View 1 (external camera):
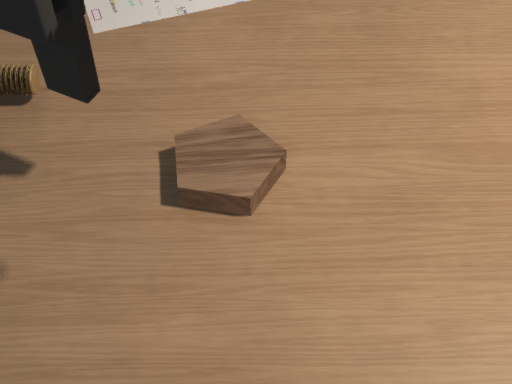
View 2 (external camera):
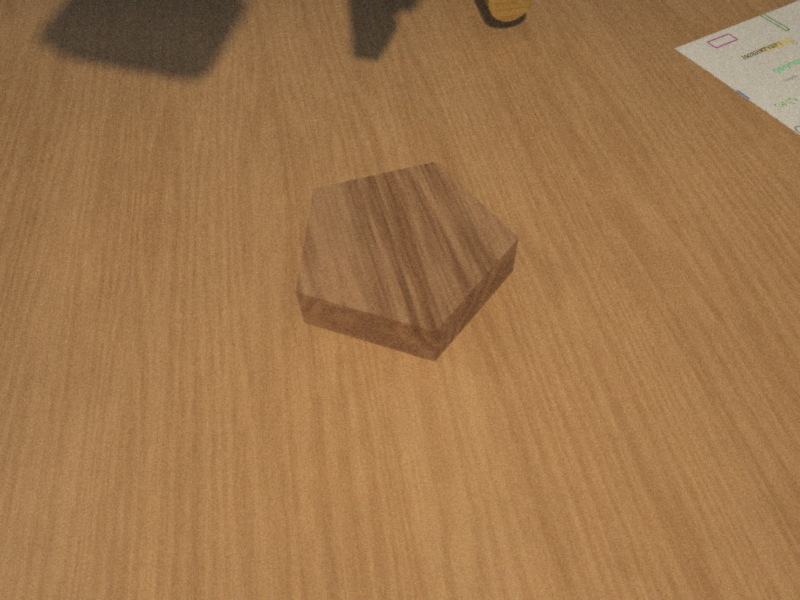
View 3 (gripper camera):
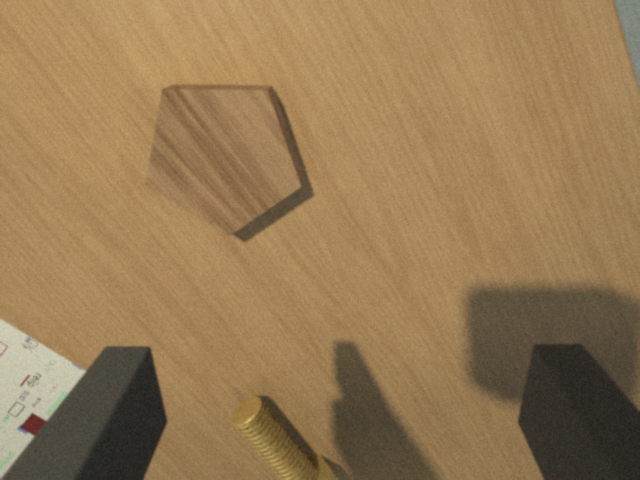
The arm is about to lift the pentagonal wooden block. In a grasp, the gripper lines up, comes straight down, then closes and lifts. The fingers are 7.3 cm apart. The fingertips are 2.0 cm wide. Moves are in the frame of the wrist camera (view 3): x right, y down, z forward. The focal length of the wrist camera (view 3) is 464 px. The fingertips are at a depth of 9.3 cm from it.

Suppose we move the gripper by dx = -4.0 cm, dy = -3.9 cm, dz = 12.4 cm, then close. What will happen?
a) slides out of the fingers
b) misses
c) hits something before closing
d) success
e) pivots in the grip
a

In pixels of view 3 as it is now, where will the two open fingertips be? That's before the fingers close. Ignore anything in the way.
[166, 219] and [321, 217]

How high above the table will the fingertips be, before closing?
0.4 cm
